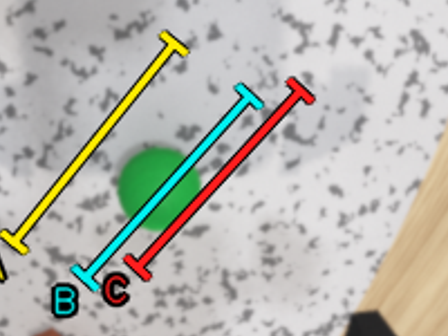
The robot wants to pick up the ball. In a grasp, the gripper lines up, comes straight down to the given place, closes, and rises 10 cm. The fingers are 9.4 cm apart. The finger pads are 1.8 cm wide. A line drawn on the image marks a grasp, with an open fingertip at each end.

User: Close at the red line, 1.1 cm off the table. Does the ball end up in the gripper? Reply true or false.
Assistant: false
